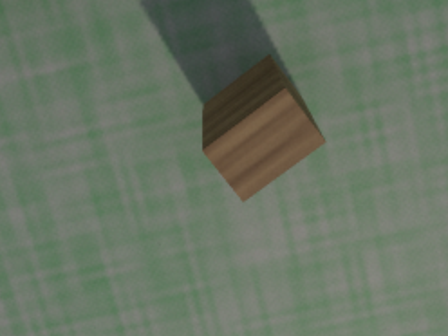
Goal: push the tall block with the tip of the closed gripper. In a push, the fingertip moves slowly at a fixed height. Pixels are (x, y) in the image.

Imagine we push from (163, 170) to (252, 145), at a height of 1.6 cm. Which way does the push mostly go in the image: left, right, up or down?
right

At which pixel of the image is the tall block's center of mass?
(257, 121)

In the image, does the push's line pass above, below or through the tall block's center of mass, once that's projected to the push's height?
Below it

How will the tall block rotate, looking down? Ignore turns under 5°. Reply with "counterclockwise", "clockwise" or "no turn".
counterclockwise
